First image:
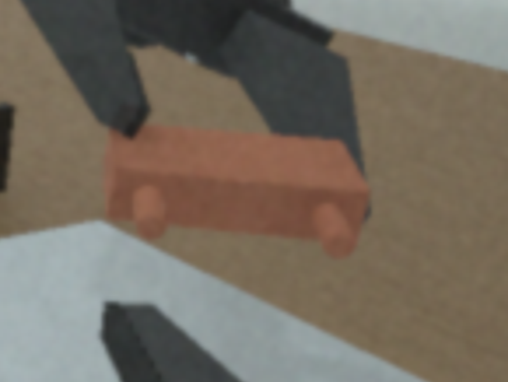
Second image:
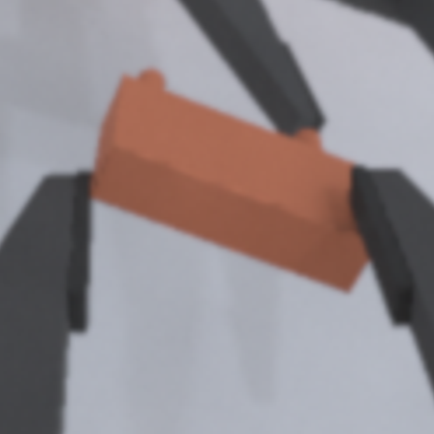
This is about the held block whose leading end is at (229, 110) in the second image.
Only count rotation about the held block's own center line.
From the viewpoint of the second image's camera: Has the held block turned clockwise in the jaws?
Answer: Yes
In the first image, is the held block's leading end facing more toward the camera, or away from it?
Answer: Toward
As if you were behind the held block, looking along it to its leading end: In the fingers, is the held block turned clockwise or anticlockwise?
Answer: Clockwise
